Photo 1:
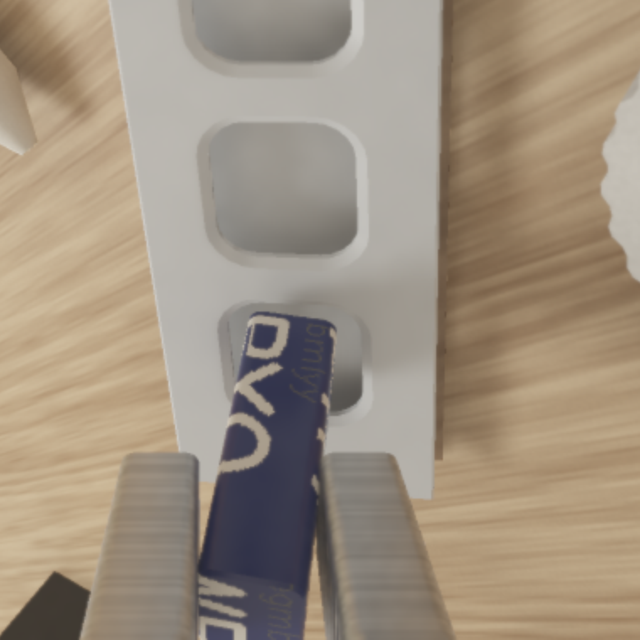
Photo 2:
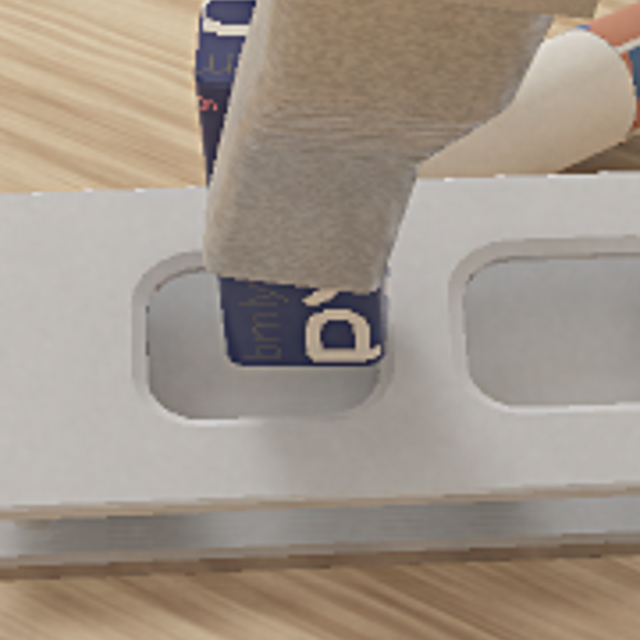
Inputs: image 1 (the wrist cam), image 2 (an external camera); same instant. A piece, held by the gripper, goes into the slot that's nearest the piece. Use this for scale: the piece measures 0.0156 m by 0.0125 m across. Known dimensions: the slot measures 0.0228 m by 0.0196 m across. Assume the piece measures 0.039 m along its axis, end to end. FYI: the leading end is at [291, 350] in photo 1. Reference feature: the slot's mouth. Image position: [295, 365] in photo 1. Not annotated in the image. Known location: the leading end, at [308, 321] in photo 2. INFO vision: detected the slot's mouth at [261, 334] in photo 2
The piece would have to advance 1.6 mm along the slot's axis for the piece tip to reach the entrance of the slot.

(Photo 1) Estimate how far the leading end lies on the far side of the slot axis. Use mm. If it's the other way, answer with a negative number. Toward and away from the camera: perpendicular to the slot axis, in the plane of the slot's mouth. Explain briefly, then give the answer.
Photo 1: leading end at [291, 350], slot at [295, 365]
Photo 2: leading end at [308, 321], slot at [261, 334]
Let g be the gap along the axis, d the offset away from photo 1's camera, and s the offset to the right in photo 1
s ≈ -0.8 mm
In photo 1 it looks -1.9 mm out along the axis: 0.73 g + 0.68 d = -1.9
In photo 2 it looks 4.6 mm across the axis (right is positive): -0.99 d - 0.13 s = 4.6
Solving: g = 1.6 mm, d = -4.5 mm
So: -4.5
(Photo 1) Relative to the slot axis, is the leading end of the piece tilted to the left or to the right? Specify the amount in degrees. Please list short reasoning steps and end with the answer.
Leading end at [291, 350]
30 mm back along its center line: [261, 544]
If it were straight, that would be at [268, 538]
The difference has a component of 6.3 px to the left
At about 8.36 px/mm, that's 6.3 / 8.36 = 0.8 mm
Its tail end leans asin(0.8 / 30) = 2° that way, so its leading end points to the right
So: right, 2 degrees
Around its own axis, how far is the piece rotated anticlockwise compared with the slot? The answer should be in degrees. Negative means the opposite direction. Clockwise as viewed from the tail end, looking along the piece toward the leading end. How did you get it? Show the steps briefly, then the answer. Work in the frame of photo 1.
Across its leading end, its midline runs from [252, 345] to [331, 356]
Matched to the slot, that would run from [252, 347] to [331, 353]
So it's rolled about 5° clockwise
So: -5
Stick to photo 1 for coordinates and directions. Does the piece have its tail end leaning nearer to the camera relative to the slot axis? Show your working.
Leading end at [291, 350]
30 mm back along its center line: [261, 544]
If it were straight, that would be at [268, 538]
The difference has a component of 8.4 px further from the camera
At about 5.2 px/mm, that's 8.4 / 5.2 = 1.6 mm
Its tail end leans asin(1.6 / 30) = 3° that way, so its leading end points nearer to the camera
So: no
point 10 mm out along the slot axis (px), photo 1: [289, 419]
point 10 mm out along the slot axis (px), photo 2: [259, 268]
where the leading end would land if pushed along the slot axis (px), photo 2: [308, 331]
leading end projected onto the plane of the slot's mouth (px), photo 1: [292, 342]
